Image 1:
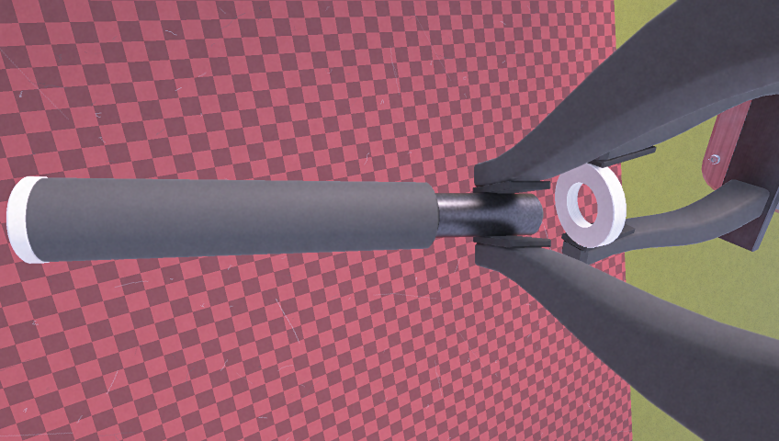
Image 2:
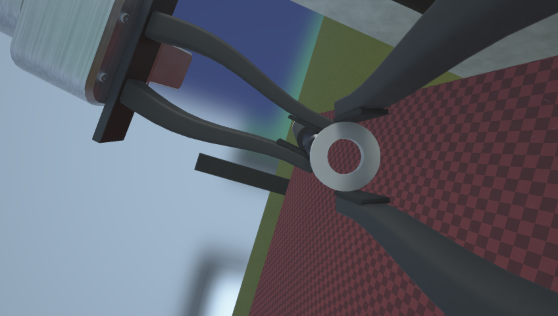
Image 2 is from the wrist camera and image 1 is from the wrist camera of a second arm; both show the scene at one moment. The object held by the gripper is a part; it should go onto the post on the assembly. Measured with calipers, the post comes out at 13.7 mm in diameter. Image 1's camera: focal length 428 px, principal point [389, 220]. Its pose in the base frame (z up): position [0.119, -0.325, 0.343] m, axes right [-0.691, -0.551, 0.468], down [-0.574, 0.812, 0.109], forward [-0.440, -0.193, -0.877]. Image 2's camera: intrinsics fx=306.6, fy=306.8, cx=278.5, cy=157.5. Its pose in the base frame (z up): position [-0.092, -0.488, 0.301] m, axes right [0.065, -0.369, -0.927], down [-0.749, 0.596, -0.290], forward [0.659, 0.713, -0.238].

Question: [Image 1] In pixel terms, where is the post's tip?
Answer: [532, 214]

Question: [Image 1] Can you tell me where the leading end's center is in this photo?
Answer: [581, 205]

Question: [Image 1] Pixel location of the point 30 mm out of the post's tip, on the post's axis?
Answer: [607, 213]

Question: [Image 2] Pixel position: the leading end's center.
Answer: [343, 156]

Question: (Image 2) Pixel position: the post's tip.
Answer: [317, 146]

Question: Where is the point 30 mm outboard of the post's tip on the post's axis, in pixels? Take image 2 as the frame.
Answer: [325, 155]

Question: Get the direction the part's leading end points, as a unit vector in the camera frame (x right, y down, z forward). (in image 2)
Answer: [0.00, 0.00, 1.00]

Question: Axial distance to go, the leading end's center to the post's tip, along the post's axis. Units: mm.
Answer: 26.5 mm

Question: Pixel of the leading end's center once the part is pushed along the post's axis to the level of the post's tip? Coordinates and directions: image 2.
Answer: [334, 148]

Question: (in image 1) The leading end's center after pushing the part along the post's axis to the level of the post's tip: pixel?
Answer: [517, 205]

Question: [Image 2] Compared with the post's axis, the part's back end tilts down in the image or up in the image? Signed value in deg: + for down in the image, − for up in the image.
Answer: -9.9
